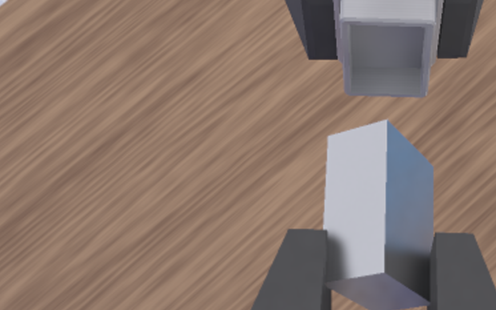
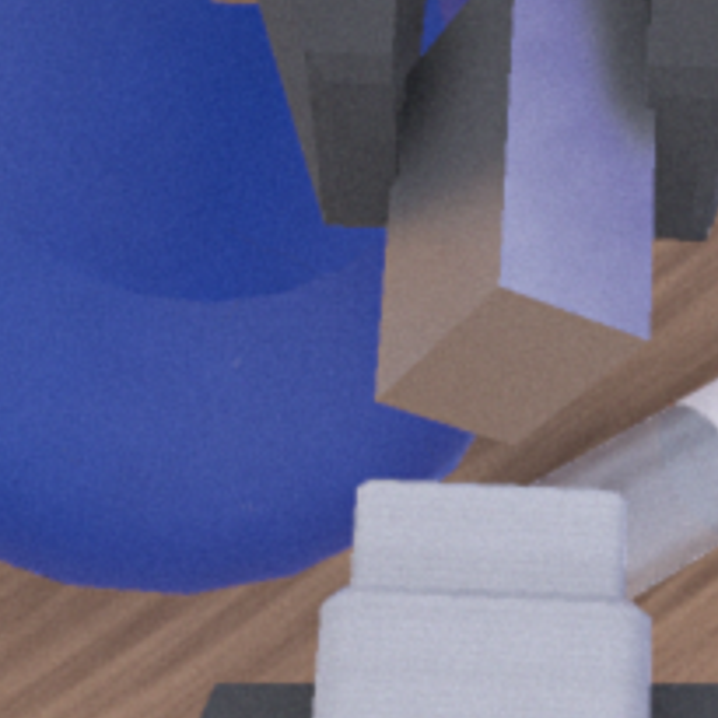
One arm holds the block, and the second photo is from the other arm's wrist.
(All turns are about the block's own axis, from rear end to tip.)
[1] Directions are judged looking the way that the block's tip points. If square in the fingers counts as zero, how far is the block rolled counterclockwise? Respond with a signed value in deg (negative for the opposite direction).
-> +29.7
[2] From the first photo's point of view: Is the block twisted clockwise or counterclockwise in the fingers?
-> Counterclockwise
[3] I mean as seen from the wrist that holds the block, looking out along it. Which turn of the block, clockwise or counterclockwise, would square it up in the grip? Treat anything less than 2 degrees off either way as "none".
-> Clockwise
